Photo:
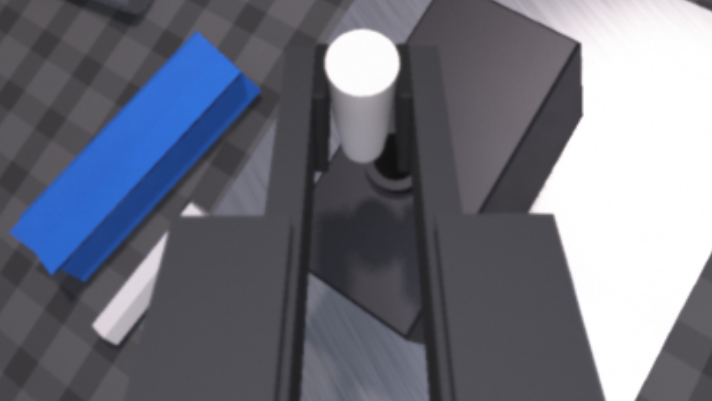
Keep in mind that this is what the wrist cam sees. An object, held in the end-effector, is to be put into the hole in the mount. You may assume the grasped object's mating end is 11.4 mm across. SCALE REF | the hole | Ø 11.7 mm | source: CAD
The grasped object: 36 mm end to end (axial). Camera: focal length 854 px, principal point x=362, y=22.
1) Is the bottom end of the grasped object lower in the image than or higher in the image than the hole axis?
Lower
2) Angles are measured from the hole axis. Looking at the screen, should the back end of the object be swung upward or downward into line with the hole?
downward
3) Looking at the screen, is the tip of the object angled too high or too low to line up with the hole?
Too low
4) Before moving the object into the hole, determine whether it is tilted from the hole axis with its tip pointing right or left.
Left
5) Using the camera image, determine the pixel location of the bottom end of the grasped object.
x=362, y=142
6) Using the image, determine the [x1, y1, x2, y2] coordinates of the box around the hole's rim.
[373, 132, 421, 180]
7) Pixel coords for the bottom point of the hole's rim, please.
x=397, y=180
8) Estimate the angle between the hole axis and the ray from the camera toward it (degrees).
18
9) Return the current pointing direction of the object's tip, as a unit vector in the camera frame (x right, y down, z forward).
[0.00, 0.49, 0.87]
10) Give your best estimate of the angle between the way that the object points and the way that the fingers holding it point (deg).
60
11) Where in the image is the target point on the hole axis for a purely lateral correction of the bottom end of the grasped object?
x=367, y=122
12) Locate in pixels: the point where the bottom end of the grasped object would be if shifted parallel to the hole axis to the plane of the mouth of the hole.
x=393, y=174
